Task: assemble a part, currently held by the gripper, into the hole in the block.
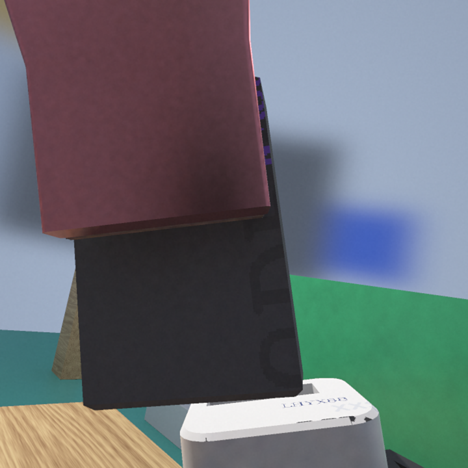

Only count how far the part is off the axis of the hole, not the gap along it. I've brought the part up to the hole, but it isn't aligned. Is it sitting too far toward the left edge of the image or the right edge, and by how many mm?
The left edge, 10.4 mm
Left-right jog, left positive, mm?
-10.4 mm
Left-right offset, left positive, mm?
10.4 mm
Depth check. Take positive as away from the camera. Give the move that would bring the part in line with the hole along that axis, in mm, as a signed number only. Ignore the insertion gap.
+52.6
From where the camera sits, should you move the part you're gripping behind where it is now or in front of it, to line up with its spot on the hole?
Behind
